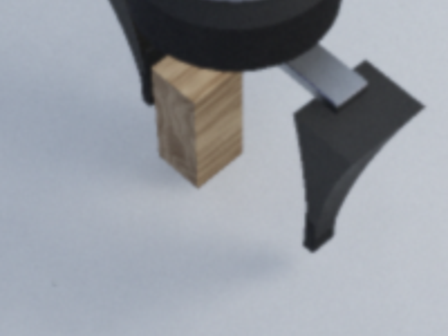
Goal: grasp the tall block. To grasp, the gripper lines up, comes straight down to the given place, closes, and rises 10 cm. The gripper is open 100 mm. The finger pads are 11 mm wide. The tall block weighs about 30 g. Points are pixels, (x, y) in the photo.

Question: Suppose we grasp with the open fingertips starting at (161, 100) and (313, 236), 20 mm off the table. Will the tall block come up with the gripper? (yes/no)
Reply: yes
